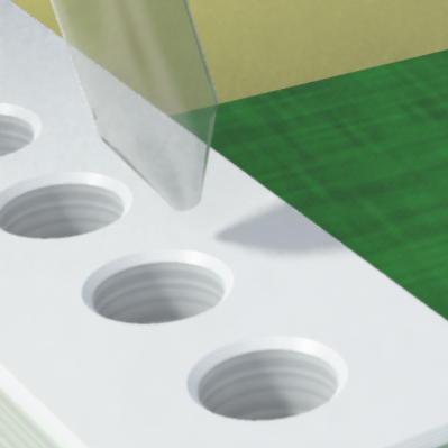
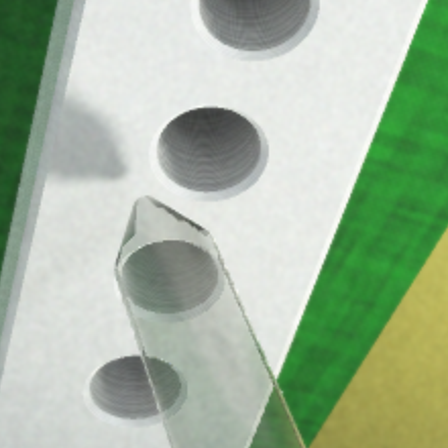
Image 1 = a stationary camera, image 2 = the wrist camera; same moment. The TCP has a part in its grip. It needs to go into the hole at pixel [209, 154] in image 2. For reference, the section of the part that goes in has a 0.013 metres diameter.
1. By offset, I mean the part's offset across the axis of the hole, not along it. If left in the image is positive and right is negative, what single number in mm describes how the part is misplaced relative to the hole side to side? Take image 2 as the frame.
+8.8 mm
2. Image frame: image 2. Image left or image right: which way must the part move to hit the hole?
Image right
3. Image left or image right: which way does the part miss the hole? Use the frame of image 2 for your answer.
Image left
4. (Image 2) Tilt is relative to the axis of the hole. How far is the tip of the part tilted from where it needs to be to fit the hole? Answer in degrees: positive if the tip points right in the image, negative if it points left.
-12°
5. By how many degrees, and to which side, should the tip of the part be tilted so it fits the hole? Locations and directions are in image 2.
12° to the right
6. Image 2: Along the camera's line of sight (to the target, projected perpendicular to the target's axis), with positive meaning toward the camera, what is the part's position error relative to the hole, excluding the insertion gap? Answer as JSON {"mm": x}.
{"mm": -4.0}
